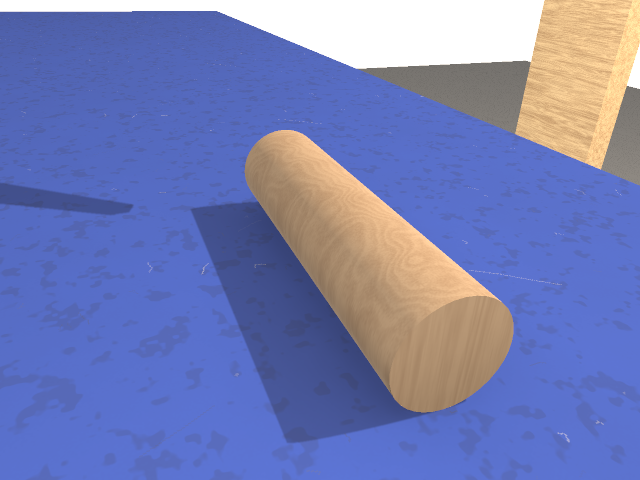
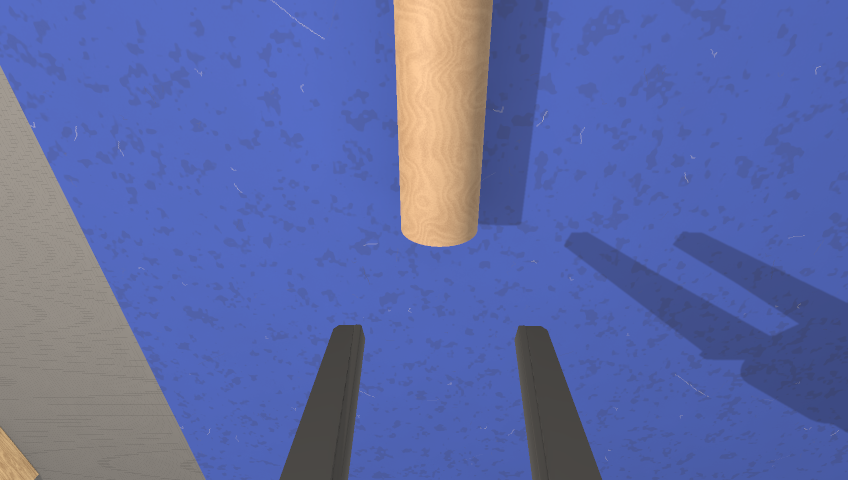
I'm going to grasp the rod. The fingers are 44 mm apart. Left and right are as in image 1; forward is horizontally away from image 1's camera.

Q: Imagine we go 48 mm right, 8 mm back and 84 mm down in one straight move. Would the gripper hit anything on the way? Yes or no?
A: Yes
